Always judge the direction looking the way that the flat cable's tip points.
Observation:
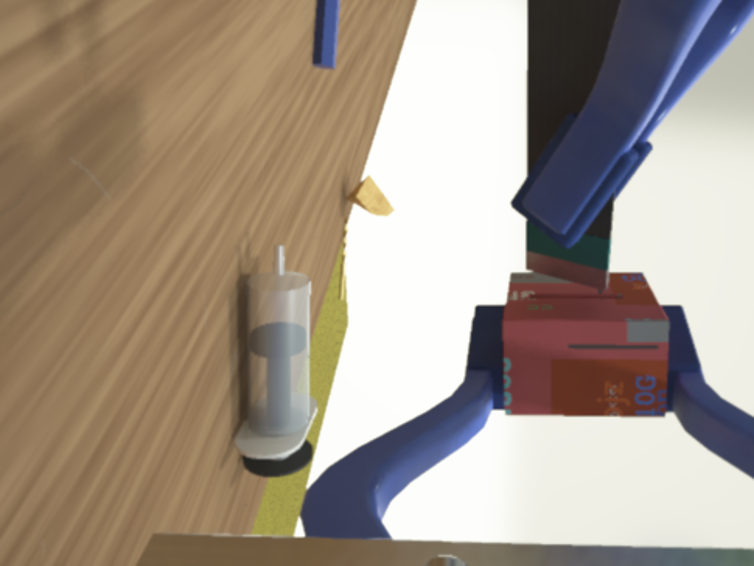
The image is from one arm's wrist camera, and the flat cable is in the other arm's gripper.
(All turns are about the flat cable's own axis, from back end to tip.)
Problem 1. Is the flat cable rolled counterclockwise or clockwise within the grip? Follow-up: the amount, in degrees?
clockwise, 2.1°
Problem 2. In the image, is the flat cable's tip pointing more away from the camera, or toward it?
away
